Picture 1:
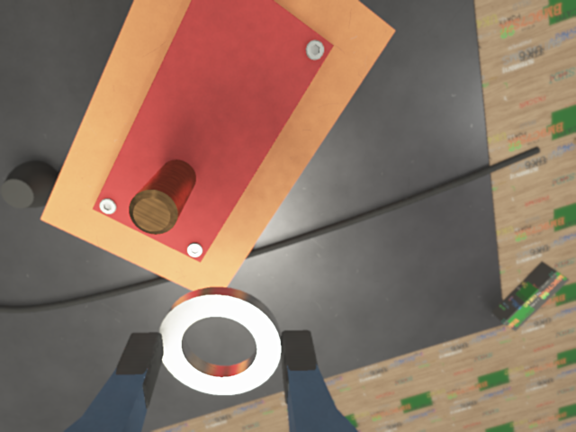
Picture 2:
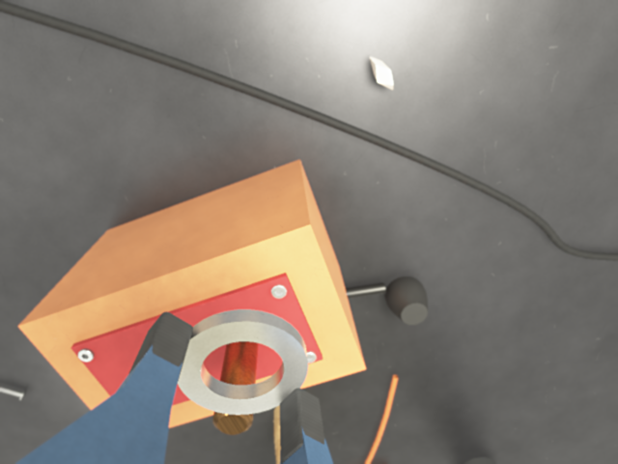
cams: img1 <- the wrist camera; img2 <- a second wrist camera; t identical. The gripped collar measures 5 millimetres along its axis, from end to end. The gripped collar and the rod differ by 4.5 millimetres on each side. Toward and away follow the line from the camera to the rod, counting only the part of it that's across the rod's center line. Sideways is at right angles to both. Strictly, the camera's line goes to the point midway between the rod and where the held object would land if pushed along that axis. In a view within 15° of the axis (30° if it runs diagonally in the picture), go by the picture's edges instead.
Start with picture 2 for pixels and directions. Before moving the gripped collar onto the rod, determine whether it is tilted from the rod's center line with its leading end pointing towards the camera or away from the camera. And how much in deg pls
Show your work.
Leading end at (243, 358)
10 mm back along its center line: (242, 384)
If it were straight, that would be at (240, 383)
The difference has a component of 1.6 px away from the camera
At about 2.63 px/mm, that's 1.6 / 2.63 = 0.6 mm
Its back end leans asin(0.6 / 10) = 3° that way, so its leading end points towards the camera
Final answer: Towards, 3 degrees

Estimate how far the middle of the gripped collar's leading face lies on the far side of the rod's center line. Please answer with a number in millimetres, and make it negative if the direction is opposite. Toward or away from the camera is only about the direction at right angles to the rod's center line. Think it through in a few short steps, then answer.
Picture 2: leading end at (243, 358), rod at (232, 424)
Picture 1: leading end at (222, 336), rod at (151, 215)
Let g be the gap along the axis, d the offset away from picture 2's camera, and s the offset to the right in picture 2
s ≈ 0.9 mm
In picture 2 it looks -18.5 mm out along the axis: 0.78 g + 0.63 d = -18.5
In picture 1 it looks 39.7 mm across the axis (right is positive): -0.92 d - 0.4 s = 39.7
Solving: g = 11.5 mm, d = -43.5 mm
Final answer: -43.5

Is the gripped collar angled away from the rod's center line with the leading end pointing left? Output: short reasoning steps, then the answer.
Leading end at (243, 358)
10 mm back along its center line: (242, 384)
If it were straight, that would be at (240, 383)
The difference has a component of 2.7 px right
At about 3.58 px/mm, that's 2.7 / 3.58 = 0.8 mm
Its back end leans asin(0.8 / 10) = 5° that way, so its leading end points left
Final answer: Yes
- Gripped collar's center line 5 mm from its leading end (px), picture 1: (219, 347)
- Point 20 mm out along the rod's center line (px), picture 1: (132, 242)
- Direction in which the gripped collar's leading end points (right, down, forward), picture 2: [-0.11, -0.51, 0.85]
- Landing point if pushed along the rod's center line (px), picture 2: (246, 333)
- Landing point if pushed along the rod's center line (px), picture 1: (224, 315)
